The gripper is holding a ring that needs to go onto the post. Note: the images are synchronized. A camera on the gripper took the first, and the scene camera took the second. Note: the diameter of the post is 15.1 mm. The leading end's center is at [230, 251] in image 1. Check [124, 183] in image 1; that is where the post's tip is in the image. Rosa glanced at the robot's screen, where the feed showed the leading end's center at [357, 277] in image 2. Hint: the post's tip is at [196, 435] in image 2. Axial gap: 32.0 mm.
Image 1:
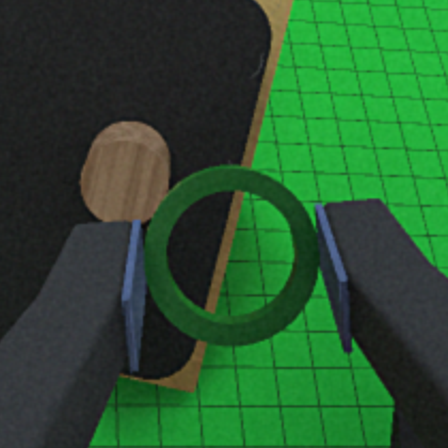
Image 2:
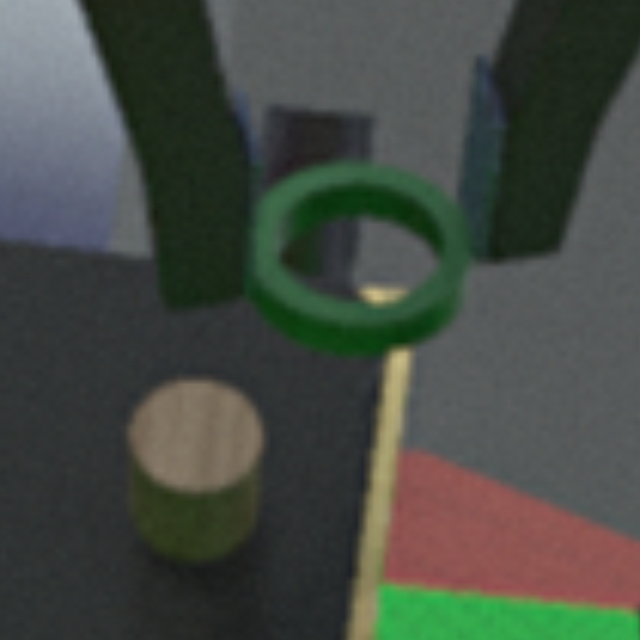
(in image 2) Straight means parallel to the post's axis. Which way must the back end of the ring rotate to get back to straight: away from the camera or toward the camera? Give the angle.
Toward the camera, 10°
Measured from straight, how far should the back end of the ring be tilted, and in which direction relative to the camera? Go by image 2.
10°, toward the camera
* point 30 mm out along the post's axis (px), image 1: [112, 238]
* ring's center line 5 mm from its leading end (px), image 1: [231, 256]
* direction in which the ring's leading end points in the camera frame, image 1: [0.00, 0.07, 1.00]
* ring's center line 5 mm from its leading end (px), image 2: [358, 245]
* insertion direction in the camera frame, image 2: [0.07, 0.57, 0.82]
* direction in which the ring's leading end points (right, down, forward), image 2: [0.08, 0.70, 0.71]
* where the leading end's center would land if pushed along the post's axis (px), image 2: [344, 434]
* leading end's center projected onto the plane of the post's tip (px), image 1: [224, 190]
